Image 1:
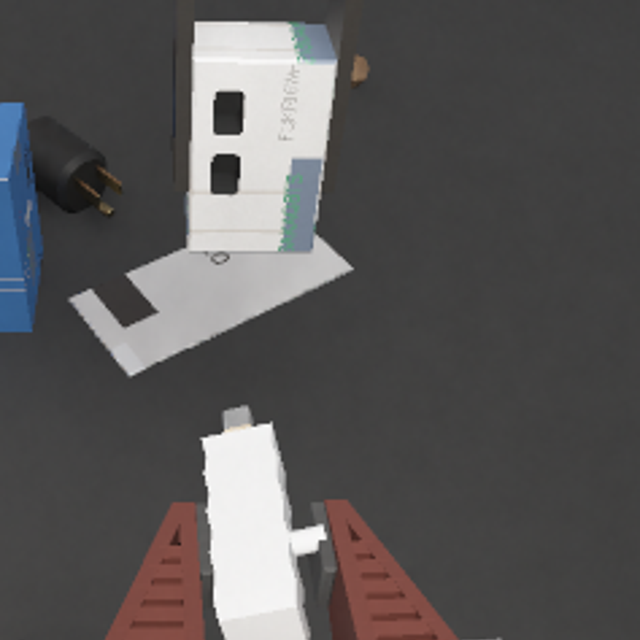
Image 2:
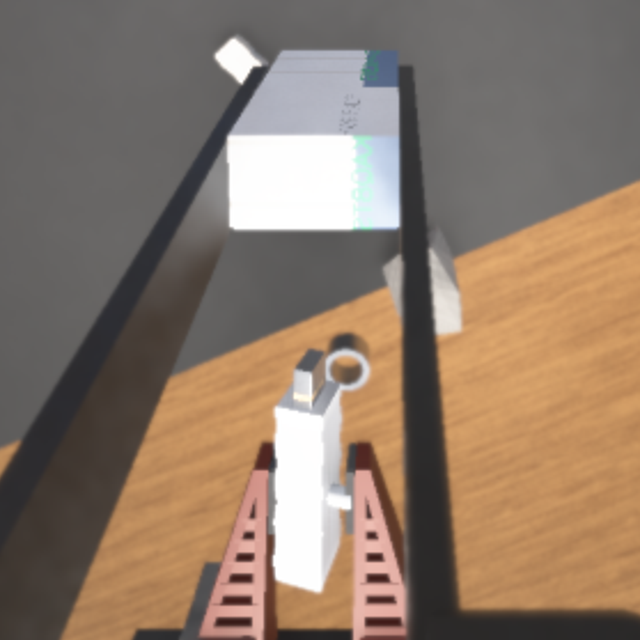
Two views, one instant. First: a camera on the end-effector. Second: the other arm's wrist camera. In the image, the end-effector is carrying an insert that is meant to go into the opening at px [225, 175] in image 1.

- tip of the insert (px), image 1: (240, 427)
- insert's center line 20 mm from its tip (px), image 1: (250, 510)
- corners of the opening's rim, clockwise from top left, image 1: (211, 154), (241, 154), (238, 195), (209, 195)
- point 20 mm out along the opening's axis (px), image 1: (232, 237)
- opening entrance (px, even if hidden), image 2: (300, 154)
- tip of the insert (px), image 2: (310, 359)
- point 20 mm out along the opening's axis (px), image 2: (301, 245)
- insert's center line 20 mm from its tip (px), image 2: (309, 449)
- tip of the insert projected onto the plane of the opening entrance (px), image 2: (306, 131)
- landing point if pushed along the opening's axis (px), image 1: (220, 219)

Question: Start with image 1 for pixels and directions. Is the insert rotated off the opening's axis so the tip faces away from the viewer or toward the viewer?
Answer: away

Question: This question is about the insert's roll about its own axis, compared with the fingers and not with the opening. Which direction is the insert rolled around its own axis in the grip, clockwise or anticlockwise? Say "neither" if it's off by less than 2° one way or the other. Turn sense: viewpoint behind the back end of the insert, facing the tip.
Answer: anticlockwise

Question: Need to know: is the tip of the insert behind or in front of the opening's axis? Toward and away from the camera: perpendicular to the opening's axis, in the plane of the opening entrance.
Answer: behind

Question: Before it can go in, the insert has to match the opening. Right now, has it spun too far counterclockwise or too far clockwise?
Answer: counterclockwise

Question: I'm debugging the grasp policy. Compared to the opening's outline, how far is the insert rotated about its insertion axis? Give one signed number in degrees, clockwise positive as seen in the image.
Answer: -16°

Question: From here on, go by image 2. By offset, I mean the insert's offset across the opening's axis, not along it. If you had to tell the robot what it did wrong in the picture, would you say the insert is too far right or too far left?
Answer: I'd say it's too far right.

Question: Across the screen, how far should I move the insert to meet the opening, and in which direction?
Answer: 1.4 mm to the left
